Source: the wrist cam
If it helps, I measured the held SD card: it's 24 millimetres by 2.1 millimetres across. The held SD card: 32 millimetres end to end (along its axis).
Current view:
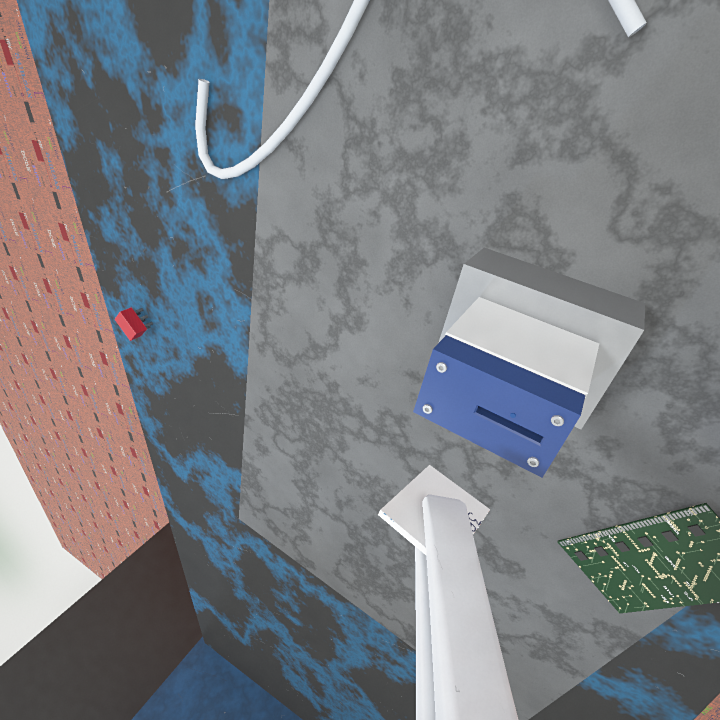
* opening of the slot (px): (508, 425)
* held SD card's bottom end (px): (457, 488)
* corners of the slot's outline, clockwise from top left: (477, 406), (543, 437), (539, 444), (475, 412)
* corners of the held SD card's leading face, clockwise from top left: (429, 464), (490, 509), (487, 513), (427, 468)
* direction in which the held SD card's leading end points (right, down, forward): [0.57, -0.21, 0.79]
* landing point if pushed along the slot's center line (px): (484, 437)
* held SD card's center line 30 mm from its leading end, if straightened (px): (422, 557)

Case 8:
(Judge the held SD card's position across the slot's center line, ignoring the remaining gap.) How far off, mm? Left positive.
5.9 mm

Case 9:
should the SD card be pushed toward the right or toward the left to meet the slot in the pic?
toward the right

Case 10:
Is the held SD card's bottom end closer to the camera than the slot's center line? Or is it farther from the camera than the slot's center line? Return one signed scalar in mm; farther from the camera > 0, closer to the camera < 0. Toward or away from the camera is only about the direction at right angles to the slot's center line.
10.5

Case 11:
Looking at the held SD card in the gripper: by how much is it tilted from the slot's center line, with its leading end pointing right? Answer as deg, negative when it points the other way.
8

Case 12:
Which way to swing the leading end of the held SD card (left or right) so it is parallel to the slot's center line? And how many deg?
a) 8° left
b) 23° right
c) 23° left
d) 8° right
a

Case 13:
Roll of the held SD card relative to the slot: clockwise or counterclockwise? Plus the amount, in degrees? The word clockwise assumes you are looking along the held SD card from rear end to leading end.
clockwise, 3°

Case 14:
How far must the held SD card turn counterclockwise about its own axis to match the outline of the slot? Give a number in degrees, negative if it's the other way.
3

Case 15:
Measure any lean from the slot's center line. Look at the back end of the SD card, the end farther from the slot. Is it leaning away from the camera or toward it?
Toward it
